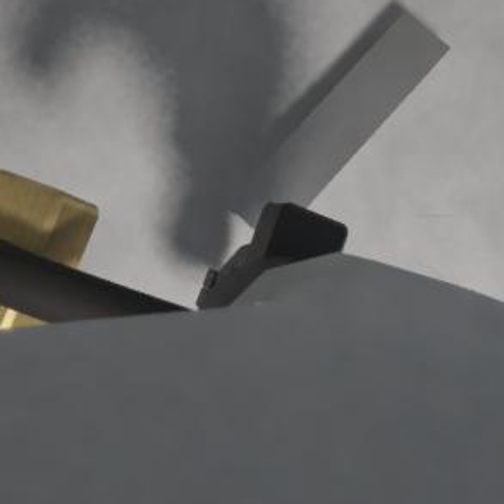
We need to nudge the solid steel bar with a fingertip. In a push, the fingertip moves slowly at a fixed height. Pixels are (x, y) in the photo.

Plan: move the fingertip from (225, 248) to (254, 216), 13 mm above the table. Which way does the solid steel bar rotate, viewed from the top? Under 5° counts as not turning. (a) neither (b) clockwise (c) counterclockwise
a
